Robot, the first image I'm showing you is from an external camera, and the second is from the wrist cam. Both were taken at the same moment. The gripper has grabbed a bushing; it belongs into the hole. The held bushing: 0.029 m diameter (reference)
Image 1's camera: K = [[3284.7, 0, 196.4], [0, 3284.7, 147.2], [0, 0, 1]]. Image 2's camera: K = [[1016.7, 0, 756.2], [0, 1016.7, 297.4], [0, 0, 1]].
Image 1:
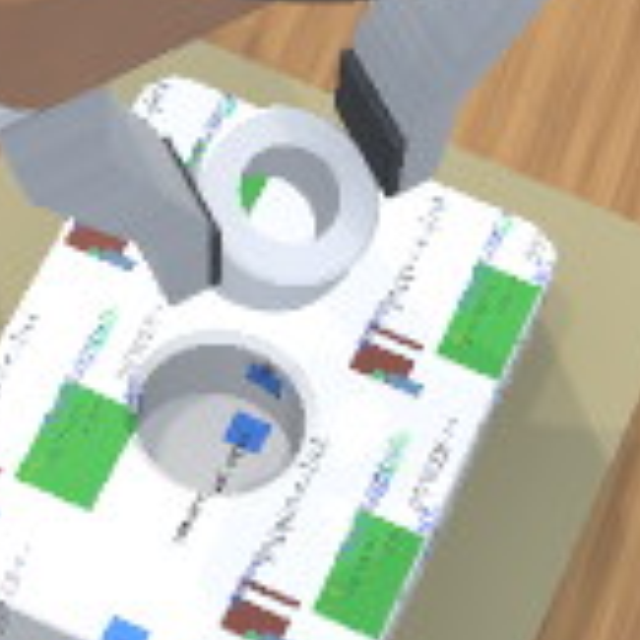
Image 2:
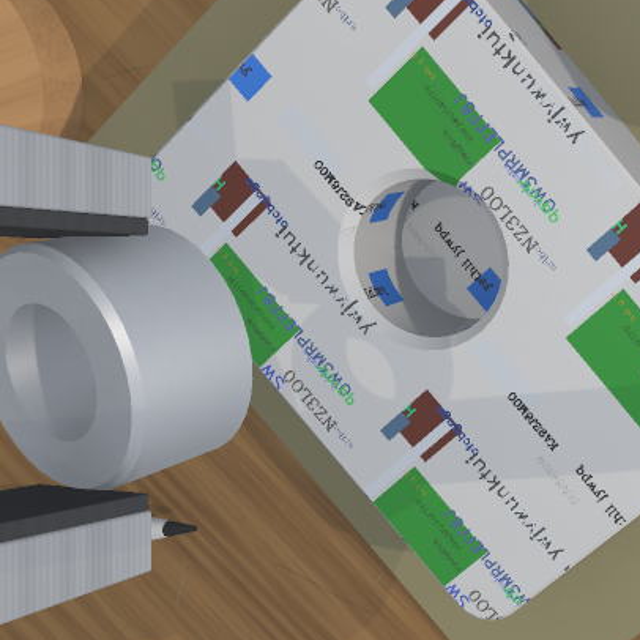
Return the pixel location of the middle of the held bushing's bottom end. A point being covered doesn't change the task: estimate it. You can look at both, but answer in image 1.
(266, 223)
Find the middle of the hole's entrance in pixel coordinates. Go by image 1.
(221, 412)
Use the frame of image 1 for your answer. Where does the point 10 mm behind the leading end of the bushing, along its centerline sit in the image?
(283, 202)
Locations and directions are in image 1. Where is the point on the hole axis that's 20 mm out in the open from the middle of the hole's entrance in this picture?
(232, 355)
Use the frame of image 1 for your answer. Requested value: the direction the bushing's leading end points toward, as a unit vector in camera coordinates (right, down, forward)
[-0.24, 0.34, 0.91]
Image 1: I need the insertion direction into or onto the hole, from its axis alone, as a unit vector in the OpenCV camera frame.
[-0.08, 0.55, 0.83]
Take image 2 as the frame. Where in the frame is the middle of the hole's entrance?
(422, 260)
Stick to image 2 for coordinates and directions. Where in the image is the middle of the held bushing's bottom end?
(169, 340)
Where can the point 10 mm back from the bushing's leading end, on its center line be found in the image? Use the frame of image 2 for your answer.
(87, 363)
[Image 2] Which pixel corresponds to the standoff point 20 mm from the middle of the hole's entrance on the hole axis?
(361, 277)
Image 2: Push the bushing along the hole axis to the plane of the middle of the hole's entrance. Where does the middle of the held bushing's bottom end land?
(418, 266)
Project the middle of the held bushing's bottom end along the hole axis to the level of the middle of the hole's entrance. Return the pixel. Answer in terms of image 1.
(229, 414)
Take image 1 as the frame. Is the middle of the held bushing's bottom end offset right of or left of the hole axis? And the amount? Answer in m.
right, 0.0014 m
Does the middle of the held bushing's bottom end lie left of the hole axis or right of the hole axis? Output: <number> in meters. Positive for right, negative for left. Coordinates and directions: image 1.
+0.0014
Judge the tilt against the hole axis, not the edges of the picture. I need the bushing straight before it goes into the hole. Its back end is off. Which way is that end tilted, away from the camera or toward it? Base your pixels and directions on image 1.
Toward the camera.
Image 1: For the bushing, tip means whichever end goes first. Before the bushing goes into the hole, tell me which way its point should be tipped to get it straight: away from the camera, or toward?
Toward
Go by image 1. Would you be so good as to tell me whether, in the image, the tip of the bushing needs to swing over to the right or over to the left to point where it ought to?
It needs to swing 11.3° over to the right.
